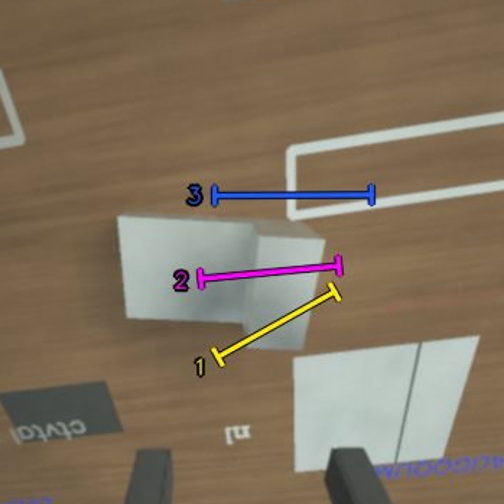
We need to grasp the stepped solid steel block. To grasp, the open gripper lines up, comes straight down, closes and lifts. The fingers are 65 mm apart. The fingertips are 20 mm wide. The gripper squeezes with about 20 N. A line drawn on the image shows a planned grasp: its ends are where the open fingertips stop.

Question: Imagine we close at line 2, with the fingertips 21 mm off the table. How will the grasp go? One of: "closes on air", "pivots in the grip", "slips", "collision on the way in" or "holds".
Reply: holds
